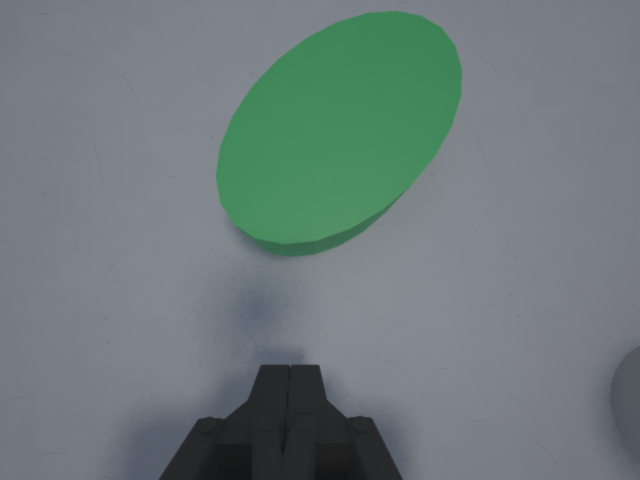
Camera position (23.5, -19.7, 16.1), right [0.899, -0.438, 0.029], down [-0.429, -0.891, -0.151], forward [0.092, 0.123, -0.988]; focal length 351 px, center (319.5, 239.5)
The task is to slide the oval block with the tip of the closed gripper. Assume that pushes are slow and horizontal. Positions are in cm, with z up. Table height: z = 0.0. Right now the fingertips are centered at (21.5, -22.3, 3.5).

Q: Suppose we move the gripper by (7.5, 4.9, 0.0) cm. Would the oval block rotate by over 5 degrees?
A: Yes

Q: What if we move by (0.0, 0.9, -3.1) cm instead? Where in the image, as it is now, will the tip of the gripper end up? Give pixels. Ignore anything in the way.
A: (285, 348)
